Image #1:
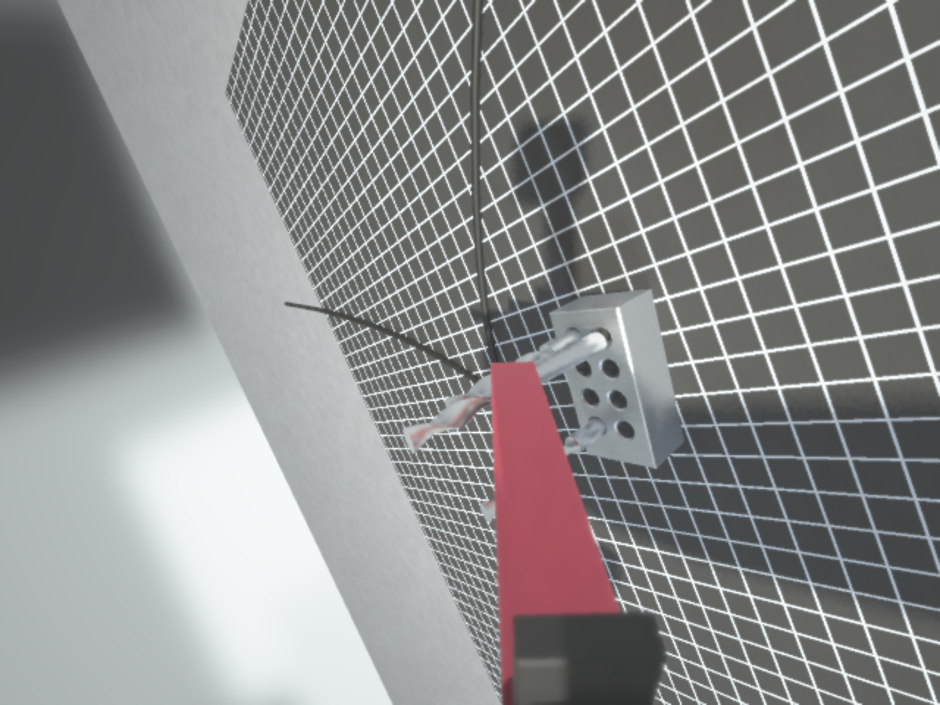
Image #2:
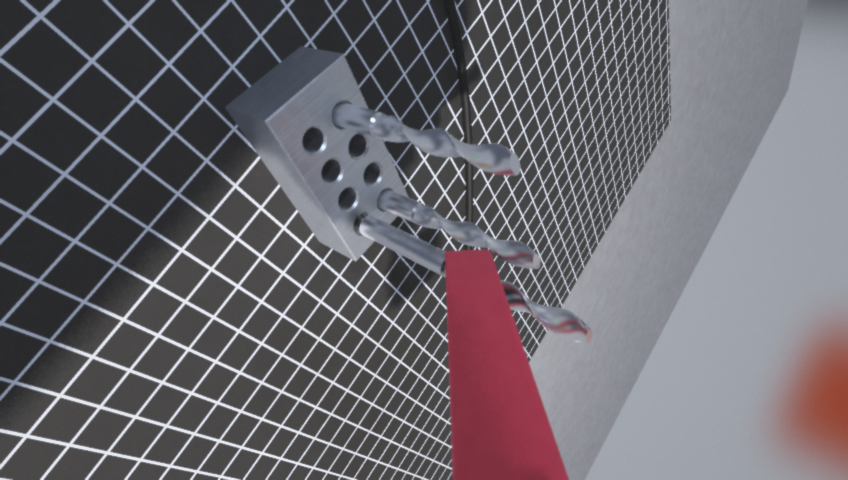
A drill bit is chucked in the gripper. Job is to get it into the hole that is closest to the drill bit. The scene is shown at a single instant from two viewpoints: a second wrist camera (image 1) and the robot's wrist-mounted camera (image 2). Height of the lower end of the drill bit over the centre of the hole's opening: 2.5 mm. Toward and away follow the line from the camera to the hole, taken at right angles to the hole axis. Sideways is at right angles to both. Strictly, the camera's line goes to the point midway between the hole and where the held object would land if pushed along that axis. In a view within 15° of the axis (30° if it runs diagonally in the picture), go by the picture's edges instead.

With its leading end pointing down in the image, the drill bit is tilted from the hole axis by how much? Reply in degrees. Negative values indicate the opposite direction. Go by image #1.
2
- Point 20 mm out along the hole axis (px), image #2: [396, 239]
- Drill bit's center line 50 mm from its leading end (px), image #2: [459, 271]
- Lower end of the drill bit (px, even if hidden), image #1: [598, 341]
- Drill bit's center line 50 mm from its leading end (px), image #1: [519, 383]
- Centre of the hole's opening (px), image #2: [363, 224]
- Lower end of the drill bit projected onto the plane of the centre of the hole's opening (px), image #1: [602, 339]
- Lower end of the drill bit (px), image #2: [366, 224]
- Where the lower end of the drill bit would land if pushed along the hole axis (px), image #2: [362, 222]
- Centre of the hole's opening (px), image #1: [601, 337]
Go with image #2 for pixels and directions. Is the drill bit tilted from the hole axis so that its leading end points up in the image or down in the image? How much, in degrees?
Up, 1 deg
